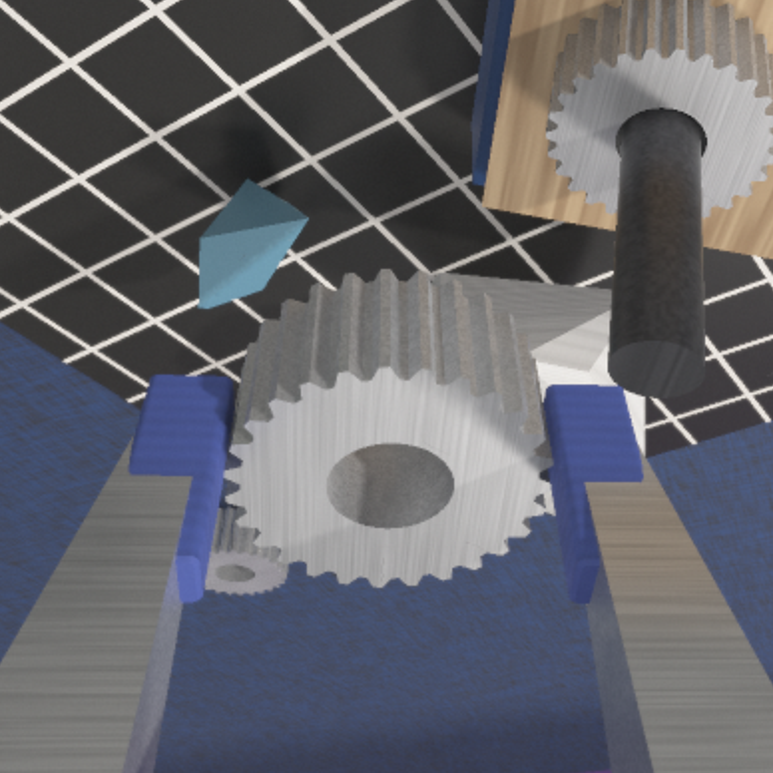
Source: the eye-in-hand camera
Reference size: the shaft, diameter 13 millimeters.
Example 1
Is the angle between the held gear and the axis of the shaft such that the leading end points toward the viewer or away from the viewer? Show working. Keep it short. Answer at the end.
If it were straight, the held gear would be seen about 57° from end-on
It's seen about 45° from end-on
Its rear end leans 57 - 45 = 12° toward the viewer, so its leading end points away from the viewer
So: away

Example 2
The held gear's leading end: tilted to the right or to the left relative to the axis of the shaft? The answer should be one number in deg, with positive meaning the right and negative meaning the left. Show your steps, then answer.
Leading end at (390, 384)
10 mm back along its center line: (390, 442)
If it were straight, that would be at (374, 451)
The difference has a component of 16.1 px to the right
At about 8.04 px/mm, that's 16.1 / 8.04 = 2.0 mm
Its rear end leans asin(2.0 / 10) = 12° that way, so its leading end points to the left
So: -12

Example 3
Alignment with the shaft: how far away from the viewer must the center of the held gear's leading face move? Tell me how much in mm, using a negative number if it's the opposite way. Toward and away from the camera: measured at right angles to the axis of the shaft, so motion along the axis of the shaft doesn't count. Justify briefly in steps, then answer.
Leading end at (390, 384), shaft at (655, 370)
Gap along the axis ≈ 8.9 mm
Pushed straight on, it lands at (403, 331)
Its miss has a component of 2.8 px toward the viewer
Scale that way ≈ 4.41 px/mm
Offset = 2.8 / 4.41 = 0.6 mm
So: +0.6
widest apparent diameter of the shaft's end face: 98 px
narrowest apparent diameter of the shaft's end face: 57 px
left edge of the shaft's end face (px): (607, 363)
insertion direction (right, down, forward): [0.16, -0.70, 0.69]
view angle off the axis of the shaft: 54°
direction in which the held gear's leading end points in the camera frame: [-0.05, -0.56, 0.82]
